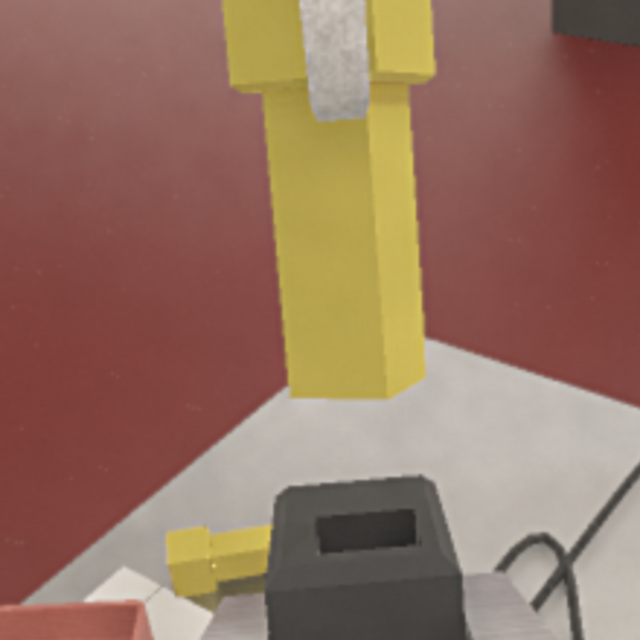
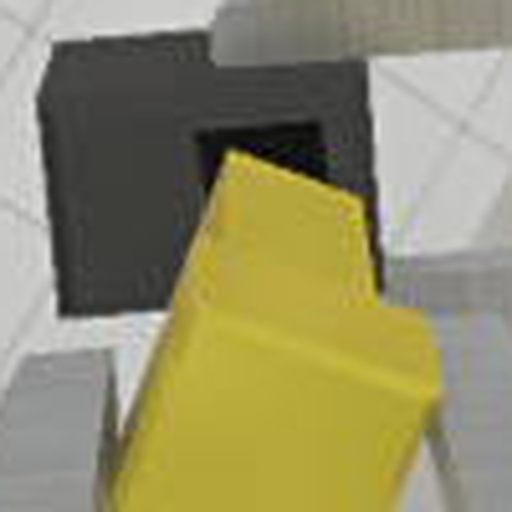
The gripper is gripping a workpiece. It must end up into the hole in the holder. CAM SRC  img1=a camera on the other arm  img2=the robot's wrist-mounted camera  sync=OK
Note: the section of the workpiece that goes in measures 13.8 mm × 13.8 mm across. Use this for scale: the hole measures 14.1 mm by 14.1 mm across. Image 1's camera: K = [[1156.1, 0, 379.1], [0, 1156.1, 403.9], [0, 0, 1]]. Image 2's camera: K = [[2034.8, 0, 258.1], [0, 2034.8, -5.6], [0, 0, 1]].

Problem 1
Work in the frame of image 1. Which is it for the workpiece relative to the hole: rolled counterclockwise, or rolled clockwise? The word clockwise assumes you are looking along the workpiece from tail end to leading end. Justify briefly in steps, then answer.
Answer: Across its leading end, its midline runs from [313, 386] to [408, 388]
Matched to the hole, that would run from [308, 391] to [411, 383]
So it's rolled about 25° clockwise
Final answer: clockwise
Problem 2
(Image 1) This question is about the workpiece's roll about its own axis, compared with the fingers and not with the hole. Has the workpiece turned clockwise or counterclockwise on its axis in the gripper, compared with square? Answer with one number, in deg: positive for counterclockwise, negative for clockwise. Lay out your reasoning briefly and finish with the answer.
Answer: Across its leading end, its midline runs from [313, 386] to [408, 388]
Square in the fingers, that would run from [308, 391] to [411, 383]
So it's rolled about 26° clockwise
Final answer: -26
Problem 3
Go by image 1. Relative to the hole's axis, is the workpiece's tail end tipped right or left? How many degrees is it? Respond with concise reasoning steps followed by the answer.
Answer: Leading end at [359, 387]
30 mm back along its center line: [342, 157]
If it were straight, that would be at [340, 158]
The difference has a component of 1.6 px right
At about 7.89 px/mm, that's 1.6 / 7.89 = 0.2 mm
Its tail end leans asin(0.2 / 30) = 0° that way
Final answer: 0°
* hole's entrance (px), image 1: [366, 530]
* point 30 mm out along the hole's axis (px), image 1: [348, 316]
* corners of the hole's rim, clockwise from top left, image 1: [315, 517], [413, 508], [421, 544], [315, 554]
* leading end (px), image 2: [270, 237]
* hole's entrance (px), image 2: [265, 188]
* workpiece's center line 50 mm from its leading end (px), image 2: [268, 435]
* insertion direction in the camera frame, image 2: [-0.03, -0.18, 0.98]
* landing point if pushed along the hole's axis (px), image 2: [263, 181]
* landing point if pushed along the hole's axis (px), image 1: [371, 529]
